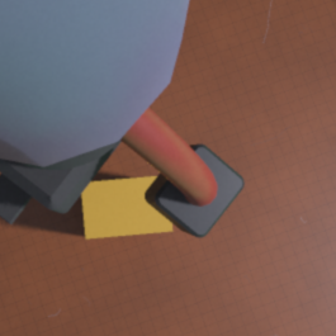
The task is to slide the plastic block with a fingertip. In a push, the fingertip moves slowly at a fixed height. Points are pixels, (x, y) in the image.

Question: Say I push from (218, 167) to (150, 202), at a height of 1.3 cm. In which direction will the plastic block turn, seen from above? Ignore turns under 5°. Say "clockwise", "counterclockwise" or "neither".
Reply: neither
